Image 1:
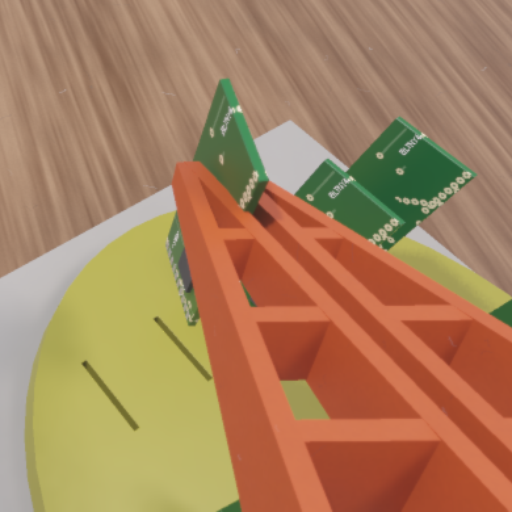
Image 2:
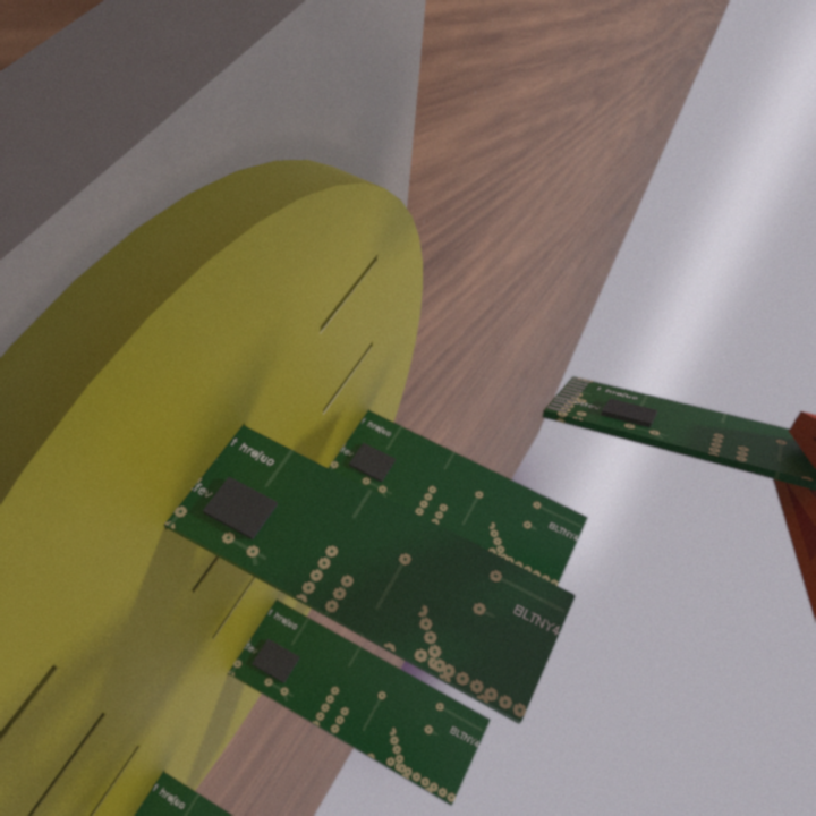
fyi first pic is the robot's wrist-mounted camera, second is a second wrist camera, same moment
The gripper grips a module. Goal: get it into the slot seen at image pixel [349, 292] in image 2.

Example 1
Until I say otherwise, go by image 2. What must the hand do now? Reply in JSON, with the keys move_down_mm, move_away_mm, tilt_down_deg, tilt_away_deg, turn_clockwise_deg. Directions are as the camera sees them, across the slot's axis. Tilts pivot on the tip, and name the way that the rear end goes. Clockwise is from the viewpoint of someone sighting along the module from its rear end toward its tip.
{"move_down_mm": -1.4, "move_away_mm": -13.1, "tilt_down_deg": 10, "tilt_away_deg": 9, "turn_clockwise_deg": -29}
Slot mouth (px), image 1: (109,394)
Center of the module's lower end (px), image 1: (179,284)
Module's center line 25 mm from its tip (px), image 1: (198,238)
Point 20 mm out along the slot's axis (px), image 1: (133,367)
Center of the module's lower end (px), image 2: (557,395)
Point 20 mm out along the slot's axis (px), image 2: (441,334)
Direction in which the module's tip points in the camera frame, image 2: [-0.90, -0.25, 0.36]
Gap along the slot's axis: 44.0 mm
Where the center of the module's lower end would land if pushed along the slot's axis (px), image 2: (365,307)
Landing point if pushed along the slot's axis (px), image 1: (123,354)
